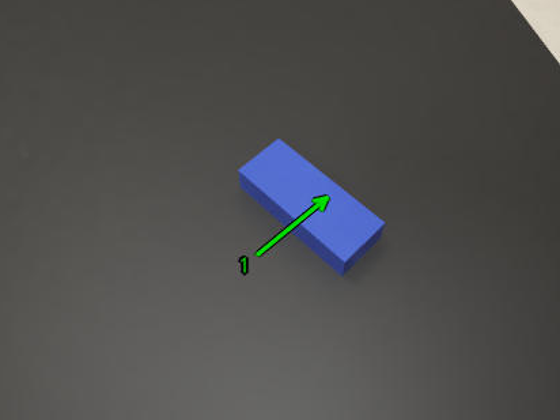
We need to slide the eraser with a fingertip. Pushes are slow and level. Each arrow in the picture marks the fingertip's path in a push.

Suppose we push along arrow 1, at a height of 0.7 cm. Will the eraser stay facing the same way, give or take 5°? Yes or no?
No
